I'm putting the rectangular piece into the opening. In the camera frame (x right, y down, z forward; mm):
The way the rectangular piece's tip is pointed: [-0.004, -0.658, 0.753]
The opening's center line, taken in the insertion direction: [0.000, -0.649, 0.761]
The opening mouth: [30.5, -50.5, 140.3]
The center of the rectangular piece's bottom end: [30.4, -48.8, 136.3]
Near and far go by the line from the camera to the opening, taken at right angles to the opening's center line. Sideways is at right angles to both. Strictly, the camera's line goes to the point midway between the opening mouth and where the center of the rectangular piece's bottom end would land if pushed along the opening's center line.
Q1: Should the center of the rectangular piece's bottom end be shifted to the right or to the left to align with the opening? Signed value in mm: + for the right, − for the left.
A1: -0.6
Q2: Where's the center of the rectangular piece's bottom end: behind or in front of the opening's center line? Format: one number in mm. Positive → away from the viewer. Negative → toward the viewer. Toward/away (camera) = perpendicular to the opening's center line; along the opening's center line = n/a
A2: -1.2
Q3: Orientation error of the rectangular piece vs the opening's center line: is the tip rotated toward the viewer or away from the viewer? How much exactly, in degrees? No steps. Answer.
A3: Toward, 1°
